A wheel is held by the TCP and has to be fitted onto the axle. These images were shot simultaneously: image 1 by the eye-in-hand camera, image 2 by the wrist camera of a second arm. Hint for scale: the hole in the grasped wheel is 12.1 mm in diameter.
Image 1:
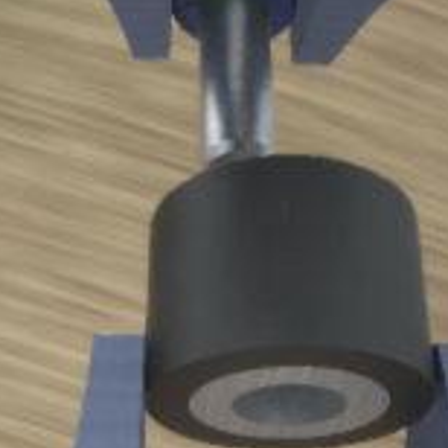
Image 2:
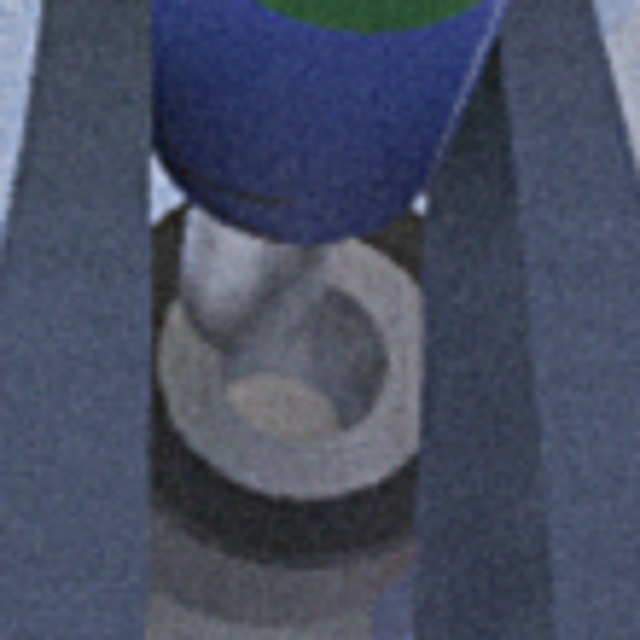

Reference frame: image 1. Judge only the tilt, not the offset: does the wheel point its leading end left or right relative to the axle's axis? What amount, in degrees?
0°

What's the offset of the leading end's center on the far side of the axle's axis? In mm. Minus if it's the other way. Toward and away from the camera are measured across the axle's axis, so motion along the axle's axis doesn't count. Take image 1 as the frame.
-1

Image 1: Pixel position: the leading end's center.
[283, 227]

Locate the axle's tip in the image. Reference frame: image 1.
[238, 169]

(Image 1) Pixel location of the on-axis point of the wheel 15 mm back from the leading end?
[288, 349]

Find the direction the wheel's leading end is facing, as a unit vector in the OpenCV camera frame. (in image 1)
[0.04, -0.92, 0.38]

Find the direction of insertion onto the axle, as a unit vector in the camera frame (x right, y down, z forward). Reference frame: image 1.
[0.04, -0.92, 0.40]

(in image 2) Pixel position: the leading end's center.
[303, 359]

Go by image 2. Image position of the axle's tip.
[246, 296]

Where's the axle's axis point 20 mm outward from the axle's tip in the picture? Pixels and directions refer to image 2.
[219, 396]

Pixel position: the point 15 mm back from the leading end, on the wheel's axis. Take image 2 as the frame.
[279, 422]

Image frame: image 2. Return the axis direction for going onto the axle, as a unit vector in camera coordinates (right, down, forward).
[0.01, -0.54, -0.84]

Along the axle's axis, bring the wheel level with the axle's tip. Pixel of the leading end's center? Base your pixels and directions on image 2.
[320, 313]

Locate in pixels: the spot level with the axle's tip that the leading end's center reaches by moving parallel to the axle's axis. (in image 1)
[280, 165]
